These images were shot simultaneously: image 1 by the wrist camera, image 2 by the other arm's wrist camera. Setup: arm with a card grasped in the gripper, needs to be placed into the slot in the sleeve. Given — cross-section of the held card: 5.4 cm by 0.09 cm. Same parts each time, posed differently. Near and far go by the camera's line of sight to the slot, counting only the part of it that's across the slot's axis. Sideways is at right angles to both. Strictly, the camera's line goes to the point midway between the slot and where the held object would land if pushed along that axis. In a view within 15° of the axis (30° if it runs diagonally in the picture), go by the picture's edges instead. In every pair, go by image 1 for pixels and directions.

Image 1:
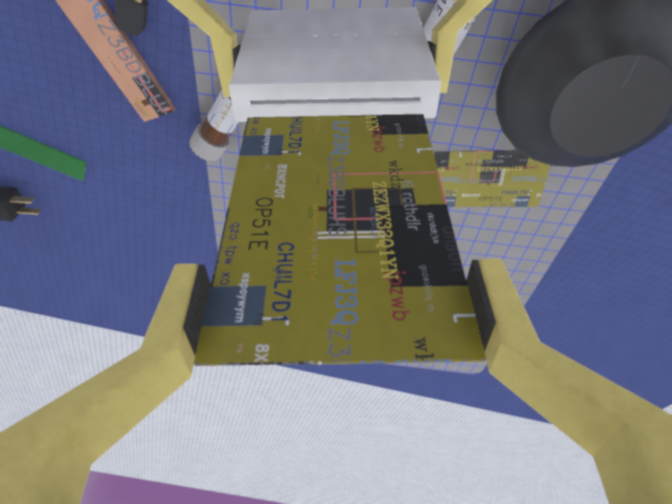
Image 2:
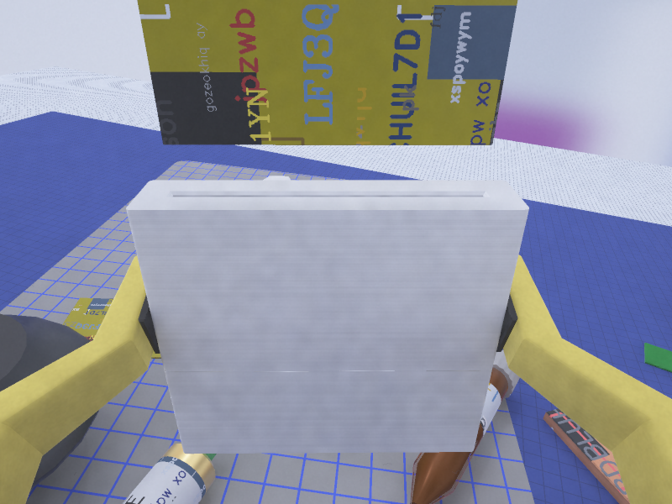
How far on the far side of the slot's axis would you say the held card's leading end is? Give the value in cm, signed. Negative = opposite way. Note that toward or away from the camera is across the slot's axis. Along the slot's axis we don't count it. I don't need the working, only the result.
0.00
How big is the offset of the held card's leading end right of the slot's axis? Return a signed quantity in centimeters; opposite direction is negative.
0.00
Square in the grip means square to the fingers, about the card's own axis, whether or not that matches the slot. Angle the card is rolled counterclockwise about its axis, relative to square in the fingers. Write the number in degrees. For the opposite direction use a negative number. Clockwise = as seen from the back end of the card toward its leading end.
0
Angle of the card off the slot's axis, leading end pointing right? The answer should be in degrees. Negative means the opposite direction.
0
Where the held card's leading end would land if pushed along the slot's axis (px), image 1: (335, 101)
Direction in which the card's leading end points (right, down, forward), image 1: [-0.01, -0.73, 0.69]

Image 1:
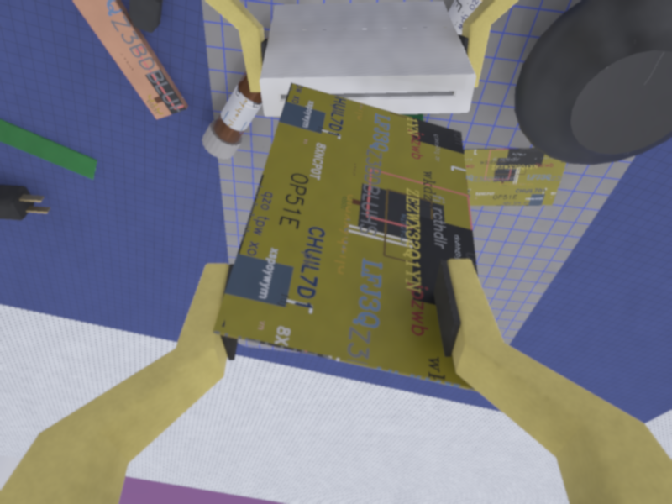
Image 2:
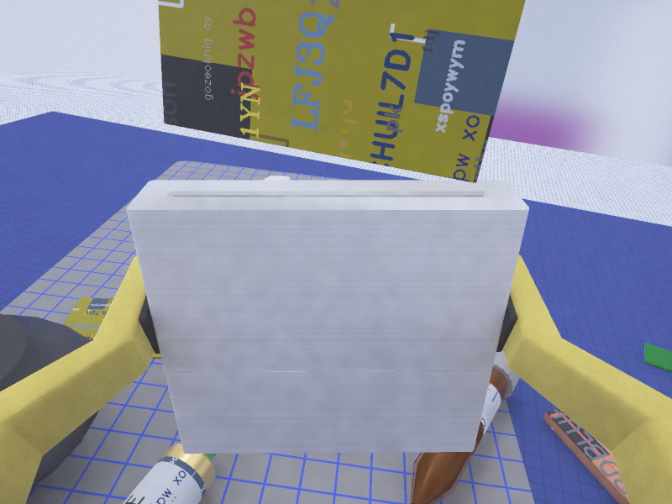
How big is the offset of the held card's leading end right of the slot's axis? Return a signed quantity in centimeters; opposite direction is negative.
+0.27
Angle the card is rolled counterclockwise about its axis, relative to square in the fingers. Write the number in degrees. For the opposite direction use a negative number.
-15
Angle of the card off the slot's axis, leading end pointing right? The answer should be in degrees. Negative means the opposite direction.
+7
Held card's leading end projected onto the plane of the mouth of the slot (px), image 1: (375, 95)
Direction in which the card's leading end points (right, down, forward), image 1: [0.10, -0.75, 0.65]

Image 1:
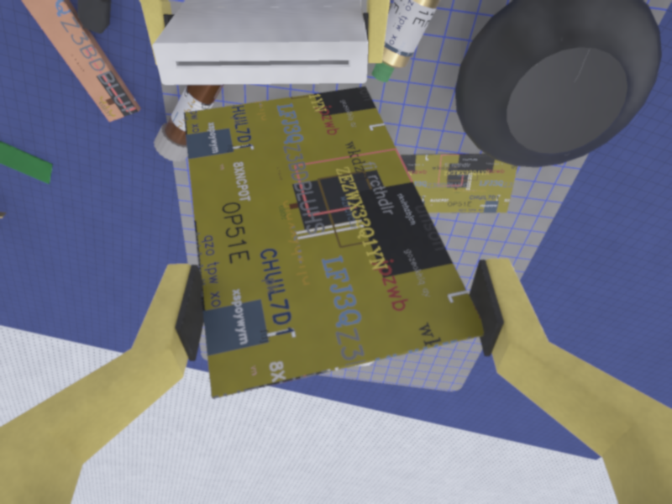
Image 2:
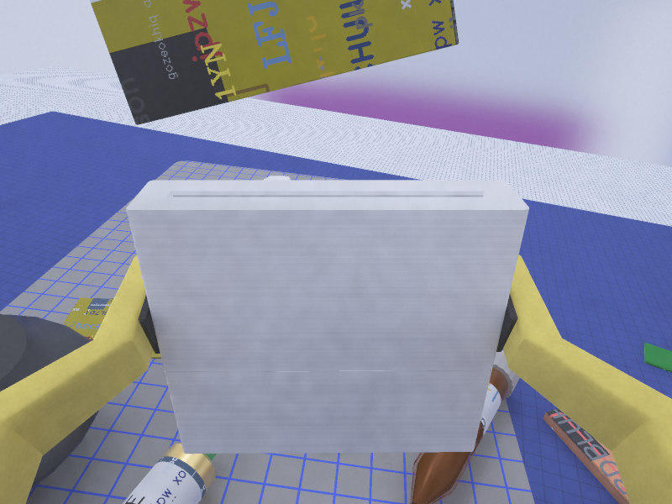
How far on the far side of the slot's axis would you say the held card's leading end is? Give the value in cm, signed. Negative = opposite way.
+0.20
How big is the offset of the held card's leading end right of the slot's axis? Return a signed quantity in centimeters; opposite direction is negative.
+0.65
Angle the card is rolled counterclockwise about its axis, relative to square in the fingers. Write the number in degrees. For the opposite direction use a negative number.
-1
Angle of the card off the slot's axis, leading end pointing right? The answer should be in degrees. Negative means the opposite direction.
-16
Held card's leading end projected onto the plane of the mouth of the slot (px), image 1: (281, 75)
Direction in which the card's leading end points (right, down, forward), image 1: [-0.24, -0.77, 0.59]

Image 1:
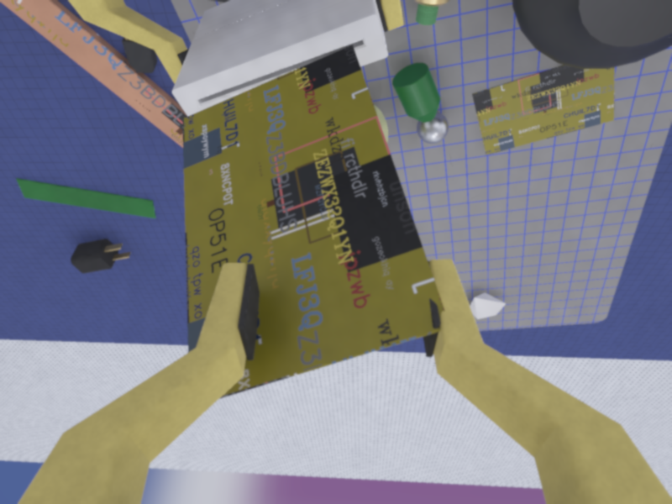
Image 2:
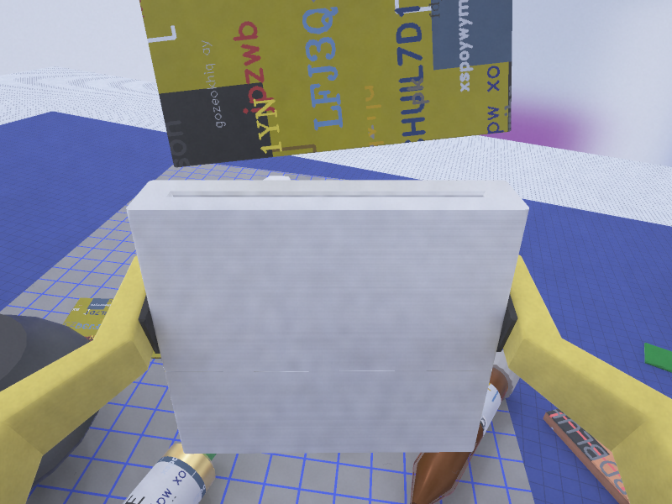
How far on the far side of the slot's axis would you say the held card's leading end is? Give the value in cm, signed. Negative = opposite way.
-0.10
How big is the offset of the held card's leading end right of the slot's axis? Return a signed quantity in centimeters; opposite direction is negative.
-0.30
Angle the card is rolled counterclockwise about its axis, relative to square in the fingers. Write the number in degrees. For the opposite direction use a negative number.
+18
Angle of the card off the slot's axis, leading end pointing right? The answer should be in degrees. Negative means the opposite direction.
-12
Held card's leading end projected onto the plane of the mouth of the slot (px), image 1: (267, 68)
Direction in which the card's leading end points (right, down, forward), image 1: [-0.19, -0.83, 0.53]

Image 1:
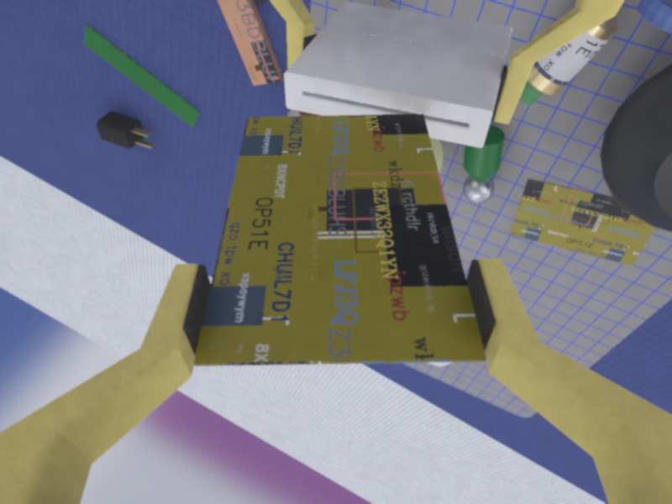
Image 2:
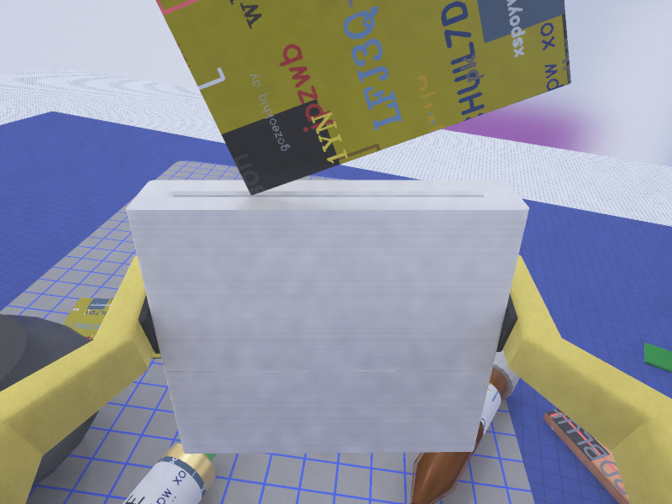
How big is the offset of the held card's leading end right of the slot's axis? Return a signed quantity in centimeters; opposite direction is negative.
-1.15
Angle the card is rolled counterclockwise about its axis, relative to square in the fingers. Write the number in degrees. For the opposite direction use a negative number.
0
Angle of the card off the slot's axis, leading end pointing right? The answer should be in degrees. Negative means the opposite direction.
-17
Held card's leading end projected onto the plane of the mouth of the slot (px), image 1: (345, 100)
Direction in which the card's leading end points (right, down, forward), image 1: [-0.01, -0.73, 0.69]

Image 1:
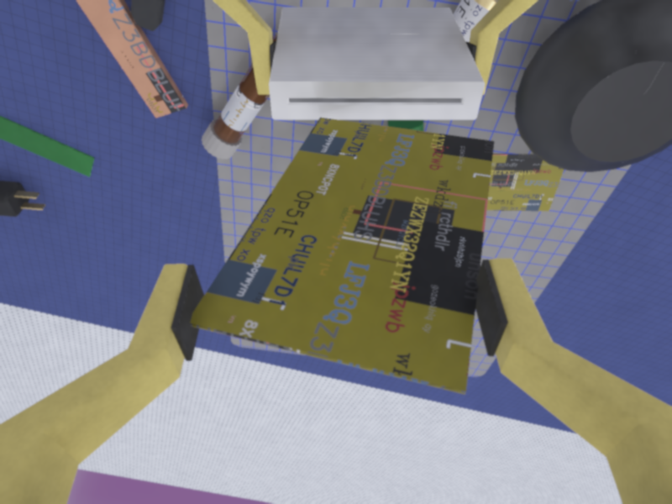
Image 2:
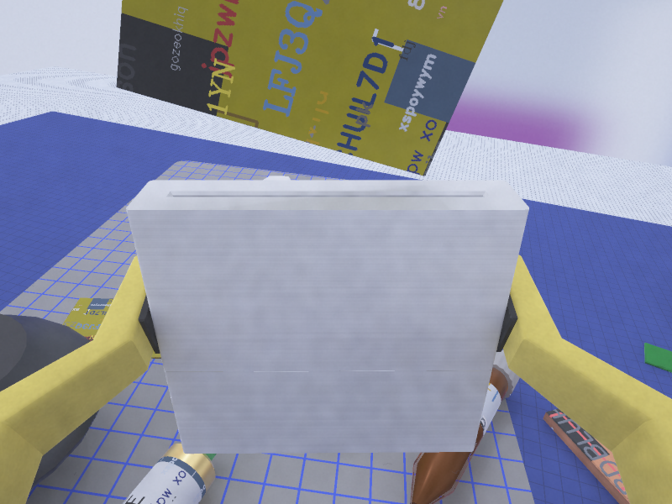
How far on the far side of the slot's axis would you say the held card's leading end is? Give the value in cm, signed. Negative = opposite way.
+0.62
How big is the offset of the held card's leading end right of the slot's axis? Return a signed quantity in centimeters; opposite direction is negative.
+0.71
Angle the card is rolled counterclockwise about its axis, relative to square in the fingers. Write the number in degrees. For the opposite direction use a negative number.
0
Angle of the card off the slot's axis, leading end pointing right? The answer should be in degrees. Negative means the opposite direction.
+16
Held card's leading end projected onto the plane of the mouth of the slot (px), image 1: (400, 113)
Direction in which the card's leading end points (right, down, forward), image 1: [0.29, -0.67, 0.69]
